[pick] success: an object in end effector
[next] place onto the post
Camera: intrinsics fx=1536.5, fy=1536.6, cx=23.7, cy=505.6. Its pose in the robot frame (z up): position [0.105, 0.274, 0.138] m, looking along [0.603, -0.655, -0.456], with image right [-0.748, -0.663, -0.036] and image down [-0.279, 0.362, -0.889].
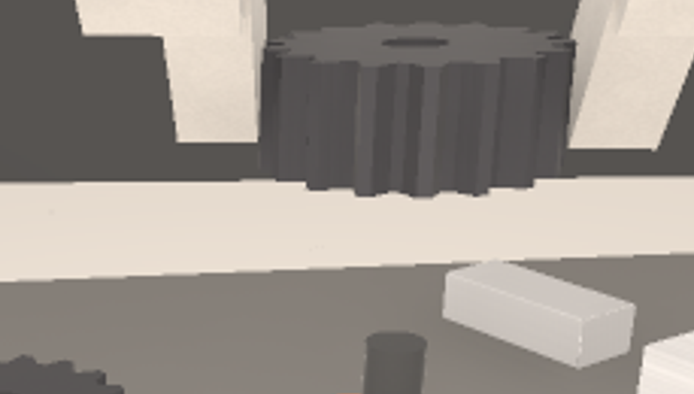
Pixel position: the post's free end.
[396, 341]
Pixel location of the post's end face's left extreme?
[365, 340]
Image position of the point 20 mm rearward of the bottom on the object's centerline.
[415, 43]
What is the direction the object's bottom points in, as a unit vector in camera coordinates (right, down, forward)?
[0.04, 0.91, 0.41]
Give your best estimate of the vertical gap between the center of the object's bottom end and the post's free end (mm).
30.3 mm
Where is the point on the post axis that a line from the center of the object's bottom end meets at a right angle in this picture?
[409, 172]
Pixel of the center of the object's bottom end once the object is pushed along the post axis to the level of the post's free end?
[394, 330]
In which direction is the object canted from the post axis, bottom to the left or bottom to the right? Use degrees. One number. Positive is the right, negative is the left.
1
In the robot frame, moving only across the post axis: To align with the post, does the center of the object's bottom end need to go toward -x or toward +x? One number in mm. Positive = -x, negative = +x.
3.0
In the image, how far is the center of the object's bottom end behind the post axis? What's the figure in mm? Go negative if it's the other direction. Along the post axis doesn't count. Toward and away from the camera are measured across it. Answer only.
5.4
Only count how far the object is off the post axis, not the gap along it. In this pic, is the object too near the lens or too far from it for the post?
Too far
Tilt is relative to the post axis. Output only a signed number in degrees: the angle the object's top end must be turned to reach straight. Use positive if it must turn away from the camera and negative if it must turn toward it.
-3
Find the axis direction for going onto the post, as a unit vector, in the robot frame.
[0.00, 0.00, -1.00]
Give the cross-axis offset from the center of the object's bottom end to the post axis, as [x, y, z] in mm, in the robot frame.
[-3.0, 4.6, 0.0]
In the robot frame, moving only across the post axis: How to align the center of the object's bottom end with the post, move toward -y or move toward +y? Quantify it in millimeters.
+y, 4.6 mm
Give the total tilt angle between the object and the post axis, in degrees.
3 degrees
